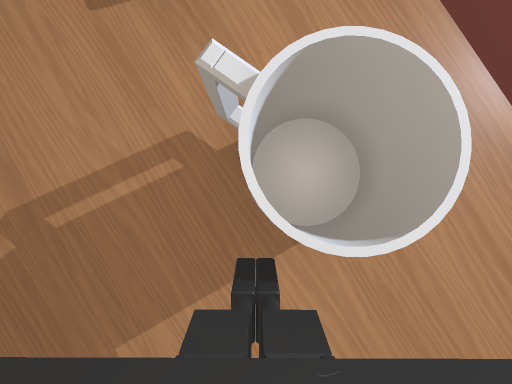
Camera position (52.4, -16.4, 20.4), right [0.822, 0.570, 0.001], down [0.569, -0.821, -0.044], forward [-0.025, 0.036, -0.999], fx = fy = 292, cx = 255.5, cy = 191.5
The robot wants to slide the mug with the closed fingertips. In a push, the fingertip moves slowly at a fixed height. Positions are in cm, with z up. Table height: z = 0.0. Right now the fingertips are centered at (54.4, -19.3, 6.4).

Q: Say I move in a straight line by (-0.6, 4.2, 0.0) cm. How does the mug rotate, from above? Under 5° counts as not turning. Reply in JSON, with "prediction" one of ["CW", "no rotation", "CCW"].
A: {"prediction": "no rotation"}
